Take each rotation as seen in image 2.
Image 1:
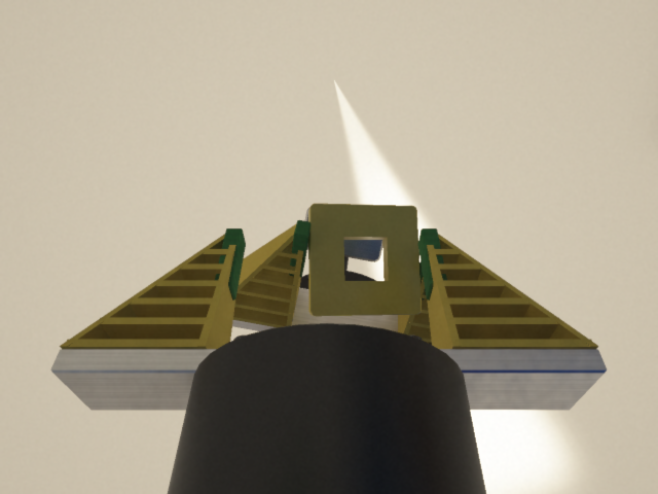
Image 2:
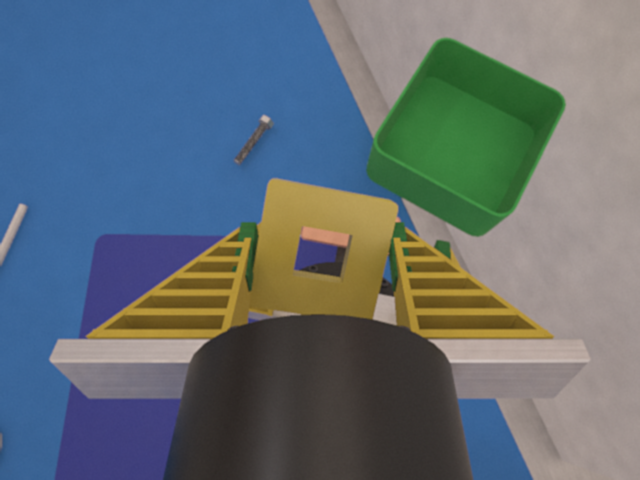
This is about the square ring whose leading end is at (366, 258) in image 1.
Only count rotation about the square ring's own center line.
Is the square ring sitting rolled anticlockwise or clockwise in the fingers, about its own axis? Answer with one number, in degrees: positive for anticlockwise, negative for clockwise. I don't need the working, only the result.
-11
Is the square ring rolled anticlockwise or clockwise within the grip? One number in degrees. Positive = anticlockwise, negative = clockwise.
-11
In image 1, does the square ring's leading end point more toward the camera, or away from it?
toward
